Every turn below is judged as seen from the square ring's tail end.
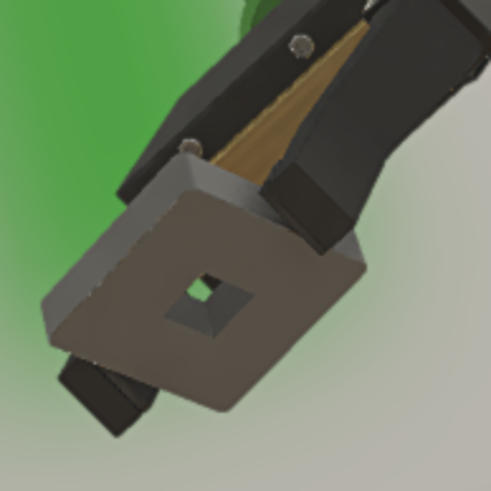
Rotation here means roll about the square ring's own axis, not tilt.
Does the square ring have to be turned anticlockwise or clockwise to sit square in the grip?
Anticlockwise
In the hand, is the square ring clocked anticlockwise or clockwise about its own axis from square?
Clockwise
